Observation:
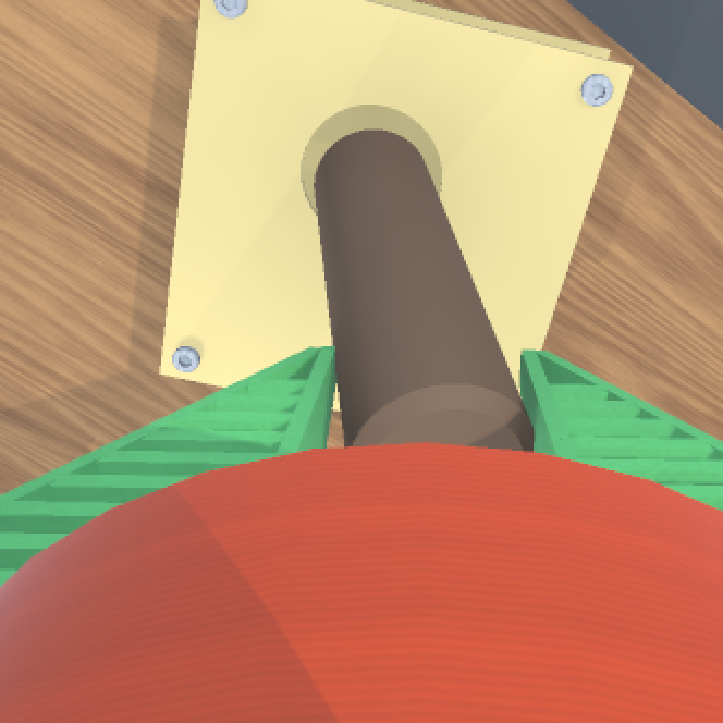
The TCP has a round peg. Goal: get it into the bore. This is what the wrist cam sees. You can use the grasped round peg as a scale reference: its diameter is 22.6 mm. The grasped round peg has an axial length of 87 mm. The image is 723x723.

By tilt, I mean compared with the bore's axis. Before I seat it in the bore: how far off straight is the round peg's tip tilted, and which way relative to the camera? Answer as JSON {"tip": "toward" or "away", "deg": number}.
{"tip": "toward", "deg": 5}
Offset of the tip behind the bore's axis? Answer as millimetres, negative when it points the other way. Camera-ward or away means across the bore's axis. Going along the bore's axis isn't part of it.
0.4
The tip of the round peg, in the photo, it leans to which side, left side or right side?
left
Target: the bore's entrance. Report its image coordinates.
(371, 176)
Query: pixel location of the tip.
(371, 181)
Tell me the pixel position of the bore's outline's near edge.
(388, 107)
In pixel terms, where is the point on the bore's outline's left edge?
(302, 158)
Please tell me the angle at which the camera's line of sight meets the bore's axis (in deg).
16°
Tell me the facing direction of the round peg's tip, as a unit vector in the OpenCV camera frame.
[-0.15, -0.55, 0.82]
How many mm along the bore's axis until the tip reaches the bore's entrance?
2.3 mm
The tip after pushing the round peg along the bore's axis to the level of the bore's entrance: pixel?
(371, 178)
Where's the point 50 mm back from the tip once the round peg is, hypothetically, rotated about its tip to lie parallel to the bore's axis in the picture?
(348, 273)
